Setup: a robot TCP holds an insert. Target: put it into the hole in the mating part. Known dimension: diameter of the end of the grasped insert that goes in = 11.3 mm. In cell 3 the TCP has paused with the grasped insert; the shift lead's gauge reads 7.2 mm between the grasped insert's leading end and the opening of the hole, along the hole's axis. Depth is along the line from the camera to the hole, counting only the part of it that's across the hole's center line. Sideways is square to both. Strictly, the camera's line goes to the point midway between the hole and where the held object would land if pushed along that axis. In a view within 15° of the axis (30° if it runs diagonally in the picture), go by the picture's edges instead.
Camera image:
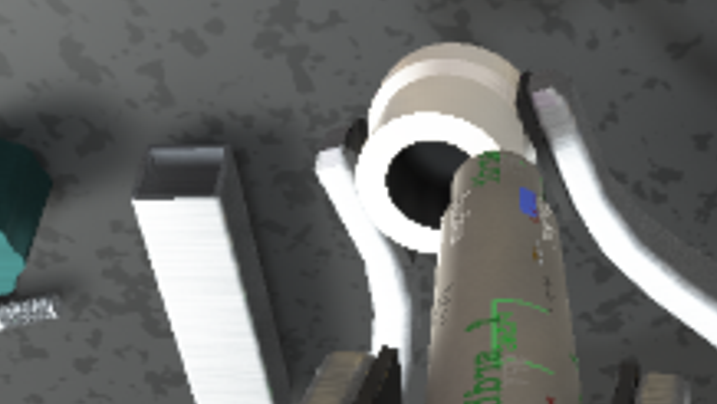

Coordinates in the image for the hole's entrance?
x=435, y=185
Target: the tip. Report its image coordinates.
x=498, y=189
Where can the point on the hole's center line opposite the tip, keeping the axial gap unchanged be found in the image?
x=426, y=209
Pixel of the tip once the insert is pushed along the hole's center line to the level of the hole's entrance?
x=505, y=165
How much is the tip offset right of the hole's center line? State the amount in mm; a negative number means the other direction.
7.5
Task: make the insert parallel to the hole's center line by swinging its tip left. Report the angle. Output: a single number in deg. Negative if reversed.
-7
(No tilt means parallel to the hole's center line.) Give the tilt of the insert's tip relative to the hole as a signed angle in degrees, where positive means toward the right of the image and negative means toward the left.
-7°
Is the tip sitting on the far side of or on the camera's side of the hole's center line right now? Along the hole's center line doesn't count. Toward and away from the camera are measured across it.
Camera's side
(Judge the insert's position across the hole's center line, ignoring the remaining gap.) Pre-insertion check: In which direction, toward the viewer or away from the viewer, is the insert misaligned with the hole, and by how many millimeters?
Toward the viewer, 5.8 mm
